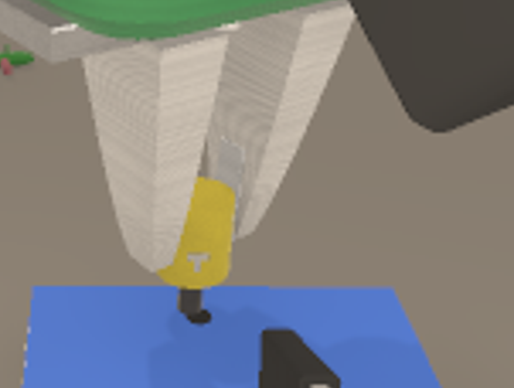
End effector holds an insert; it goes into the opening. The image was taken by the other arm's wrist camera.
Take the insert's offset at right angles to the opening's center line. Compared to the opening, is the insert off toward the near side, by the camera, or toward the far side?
Toward the far side, 2.8 mm.
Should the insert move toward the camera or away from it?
toward
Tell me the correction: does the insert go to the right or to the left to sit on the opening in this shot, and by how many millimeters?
To the right, 2.6 millimeters
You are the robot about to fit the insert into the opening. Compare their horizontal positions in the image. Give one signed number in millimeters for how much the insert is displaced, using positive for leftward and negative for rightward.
+2.6 mm
